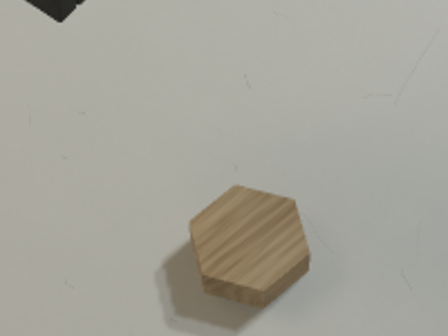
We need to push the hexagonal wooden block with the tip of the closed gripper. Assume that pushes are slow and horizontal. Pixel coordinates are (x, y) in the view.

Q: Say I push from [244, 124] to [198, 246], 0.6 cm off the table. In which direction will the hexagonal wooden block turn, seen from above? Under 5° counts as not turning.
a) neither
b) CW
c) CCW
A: c

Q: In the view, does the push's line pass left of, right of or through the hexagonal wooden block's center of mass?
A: Left of it

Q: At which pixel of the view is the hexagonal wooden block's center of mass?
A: [249, 246]

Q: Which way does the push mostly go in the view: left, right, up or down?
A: down
